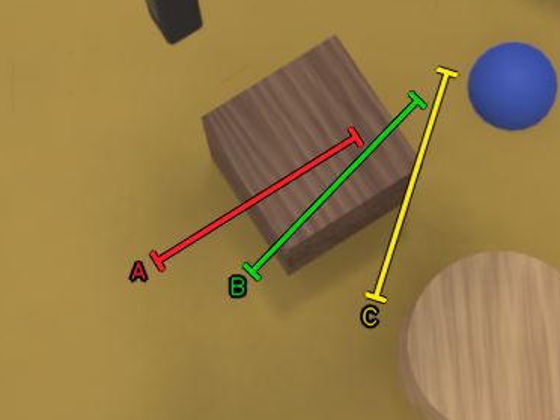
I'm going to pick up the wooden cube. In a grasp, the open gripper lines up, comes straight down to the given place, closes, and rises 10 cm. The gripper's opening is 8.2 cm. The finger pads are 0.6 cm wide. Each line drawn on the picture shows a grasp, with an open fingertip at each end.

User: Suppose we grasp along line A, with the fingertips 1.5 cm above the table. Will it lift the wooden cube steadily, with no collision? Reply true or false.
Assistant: false
